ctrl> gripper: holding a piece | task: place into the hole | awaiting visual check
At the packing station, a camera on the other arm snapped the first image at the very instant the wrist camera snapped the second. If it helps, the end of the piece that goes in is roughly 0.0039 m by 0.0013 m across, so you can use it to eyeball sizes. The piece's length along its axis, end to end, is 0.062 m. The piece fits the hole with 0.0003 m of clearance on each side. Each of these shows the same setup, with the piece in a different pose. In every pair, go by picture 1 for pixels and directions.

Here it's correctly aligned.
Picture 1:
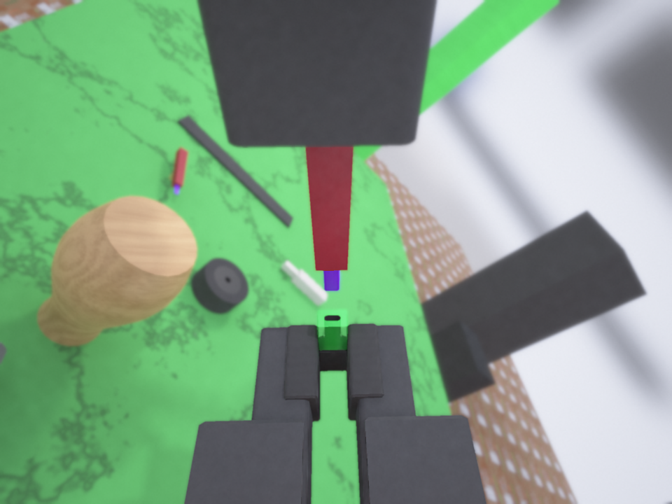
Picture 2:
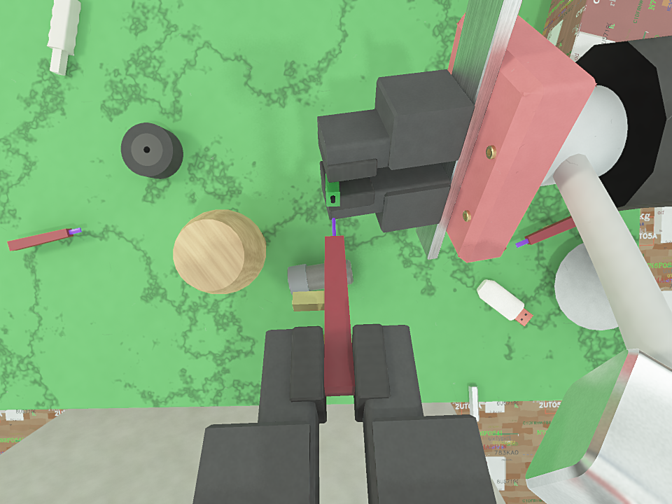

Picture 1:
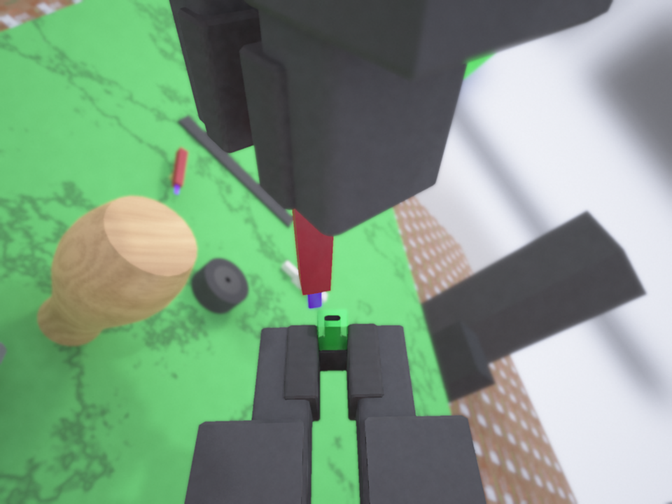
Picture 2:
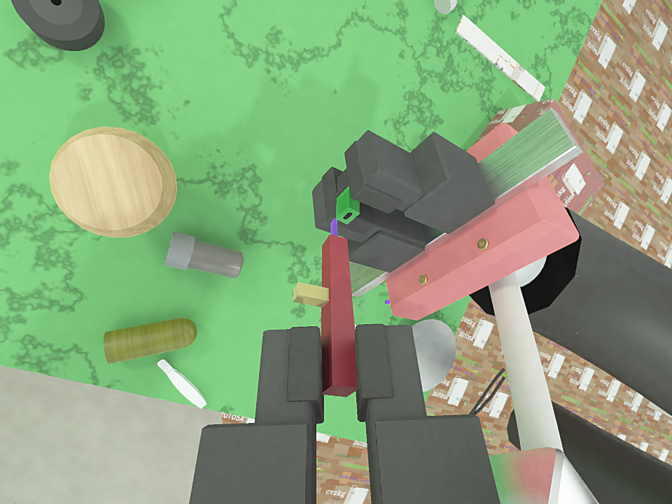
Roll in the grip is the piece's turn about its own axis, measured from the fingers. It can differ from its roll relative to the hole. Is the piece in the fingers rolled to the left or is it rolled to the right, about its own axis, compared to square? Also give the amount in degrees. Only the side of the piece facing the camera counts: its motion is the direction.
26° left
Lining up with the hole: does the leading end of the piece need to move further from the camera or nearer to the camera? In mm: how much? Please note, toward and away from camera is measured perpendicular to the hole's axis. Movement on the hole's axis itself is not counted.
3.3 mm nearer
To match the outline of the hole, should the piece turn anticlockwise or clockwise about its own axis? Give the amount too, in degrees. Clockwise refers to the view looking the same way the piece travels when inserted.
11° clockwise
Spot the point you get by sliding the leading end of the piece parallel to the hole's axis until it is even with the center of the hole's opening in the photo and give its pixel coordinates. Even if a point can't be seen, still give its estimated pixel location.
[315, 308]

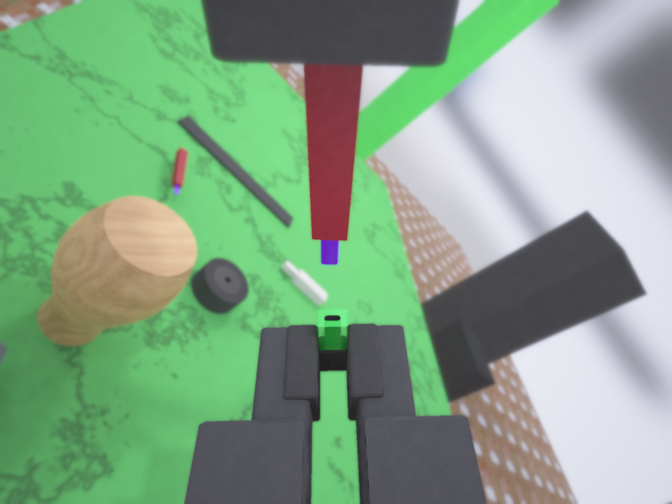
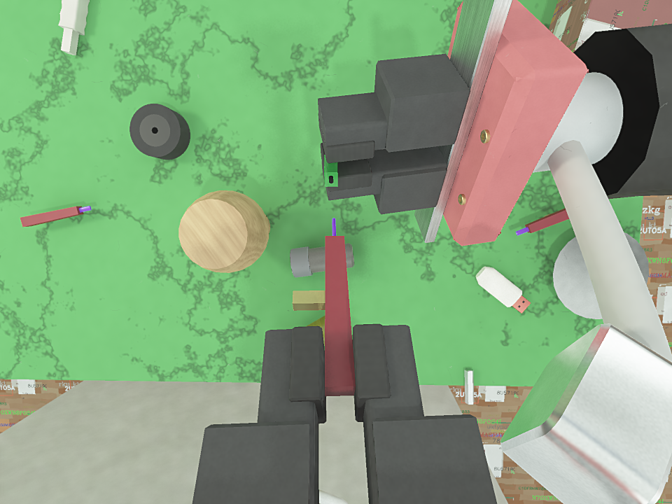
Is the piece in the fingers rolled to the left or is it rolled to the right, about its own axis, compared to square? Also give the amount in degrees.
3° left
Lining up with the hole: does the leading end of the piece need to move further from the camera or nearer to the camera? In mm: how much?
1.1 mm further
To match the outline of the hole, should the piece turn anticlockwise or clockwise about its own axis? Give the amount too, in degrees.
3° anticlockwise
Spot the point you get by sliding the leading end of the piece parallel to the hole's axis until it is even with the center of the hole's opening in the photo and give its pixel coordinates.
[330, 321]
